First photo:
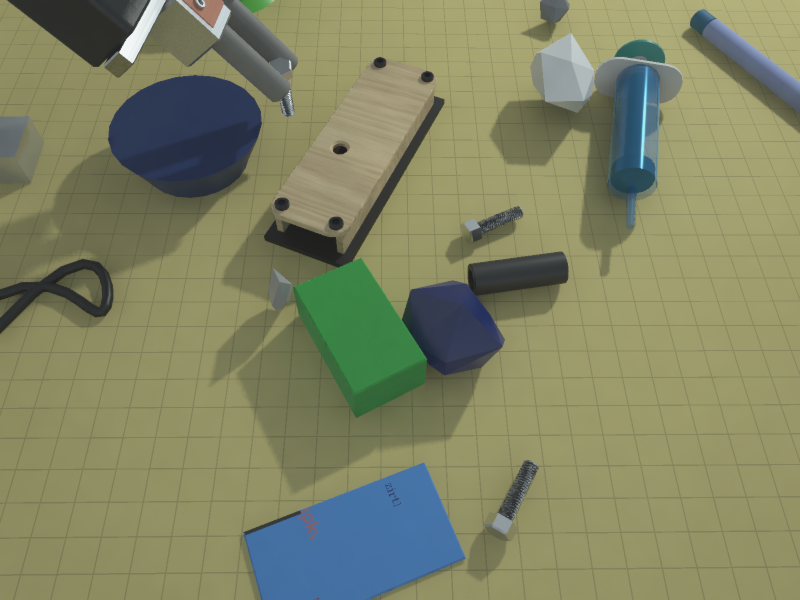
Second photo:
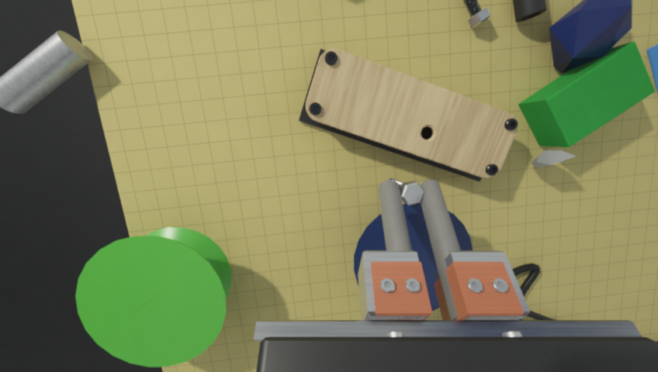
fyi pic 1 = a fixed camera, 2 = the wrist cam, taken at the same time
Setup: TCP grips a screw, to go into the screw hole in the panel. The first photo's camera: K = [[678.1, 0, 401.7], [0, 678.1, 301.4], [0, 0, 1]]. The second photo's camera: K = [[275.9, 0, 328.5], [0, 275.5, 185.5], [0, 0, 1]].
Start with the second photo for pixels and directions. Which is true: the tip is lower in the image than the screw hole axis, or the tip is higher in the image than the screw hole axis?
Lower

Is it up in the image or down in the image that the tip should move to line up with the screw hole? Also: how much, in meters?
Up, 0.030 m

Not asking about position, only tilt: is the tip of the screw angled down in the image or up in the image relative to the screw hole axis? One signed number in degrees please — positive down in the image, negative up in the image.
1

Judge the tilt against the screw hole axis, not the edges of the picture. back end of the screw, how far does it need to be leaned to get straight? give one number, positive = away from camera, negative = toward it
-4°

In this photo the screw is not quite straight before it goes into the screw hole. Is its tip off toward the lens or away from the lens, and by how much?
Toward the lens, 4°

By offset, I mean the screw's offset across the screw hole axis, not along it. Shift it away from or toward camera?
Away

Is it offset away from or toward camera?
Toward
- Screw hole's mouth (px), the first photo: [339, 147]
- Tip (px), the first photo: [288, 112]
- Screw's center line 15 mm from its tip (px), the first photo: [283, 88]
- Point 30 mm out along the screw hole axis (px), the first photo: [335, 94]
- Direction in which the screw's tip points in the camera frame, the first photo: [-0.02, 0.47, 0.88]
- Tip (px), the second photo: [391, 183]
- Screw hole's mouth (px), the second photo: [428, 133]
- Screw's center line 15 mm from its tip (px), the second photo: [402, 188]
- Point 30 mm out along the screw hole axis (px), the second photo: [457, 132]
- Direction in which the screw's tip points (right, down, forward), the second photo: [-0.13, -0.17, 0.98]
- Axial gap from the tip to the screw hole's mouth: 0.001 m
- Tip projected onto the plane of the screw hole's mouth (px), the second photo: [390, 183]
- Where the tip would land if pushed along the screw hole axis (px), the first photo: [288, 114]

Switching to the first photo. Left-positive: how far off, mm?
21 mm
